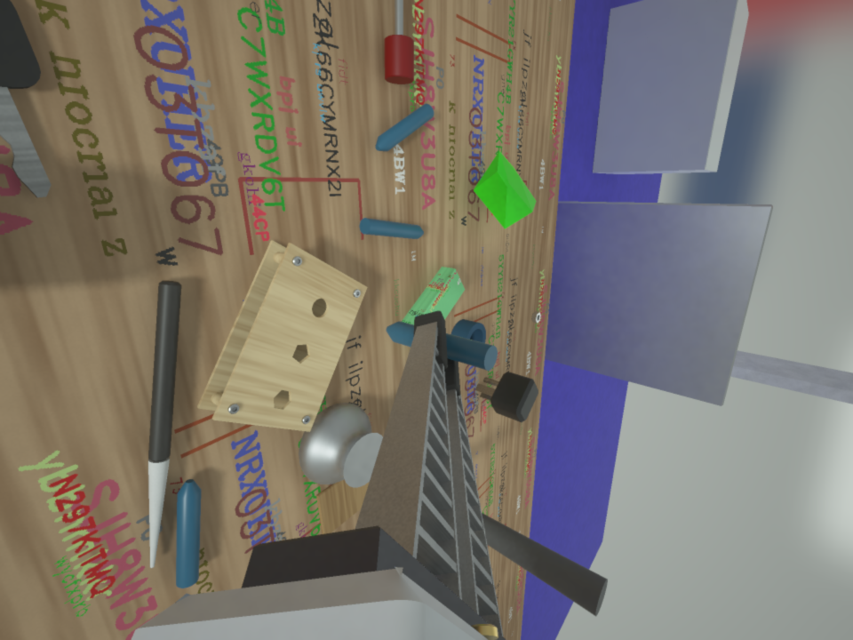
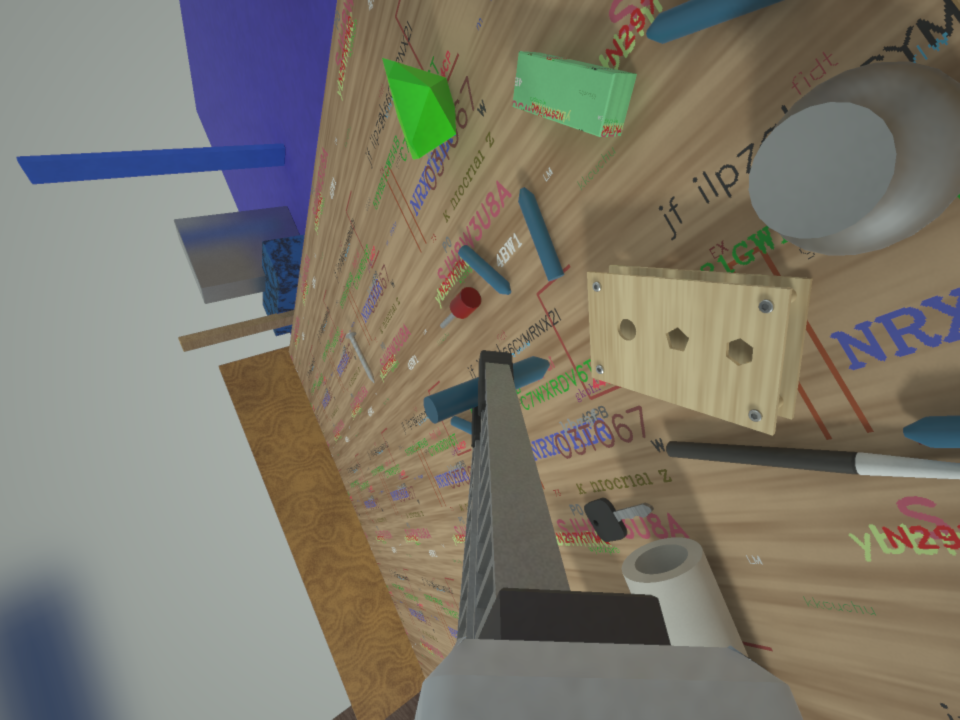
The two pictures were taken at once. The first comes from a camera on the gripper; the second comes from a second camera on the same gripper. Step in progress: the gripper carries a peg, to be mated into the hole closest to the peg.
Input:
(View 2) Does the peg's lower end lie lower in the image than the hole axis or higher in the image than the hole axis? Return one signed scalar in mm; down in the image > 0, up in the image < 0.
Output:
0.0
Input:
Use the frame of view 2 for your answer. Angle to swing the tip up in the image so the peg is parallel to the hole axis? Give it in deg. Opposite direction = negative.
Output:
1
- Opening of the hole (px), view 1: (320, 308)
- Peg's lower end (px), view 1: (388, 329)
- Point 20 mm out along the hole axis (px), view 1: (349, 316)
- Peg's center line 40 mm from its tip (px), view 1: (475, 353)
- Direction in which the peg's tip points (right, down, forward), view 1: [-0.79, -0.19, 0.58]
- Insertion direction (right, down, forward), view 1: [-0.78, -0.19, 0.59]
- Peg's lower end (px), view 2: (546, 363)
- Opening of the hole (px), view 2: (626, 329)
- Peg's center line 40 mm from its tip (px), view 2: (447, 403)
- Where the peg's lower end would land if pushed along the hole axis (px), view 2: (627, 329)
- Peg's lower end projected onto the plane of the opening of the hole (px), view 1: (320, 309)
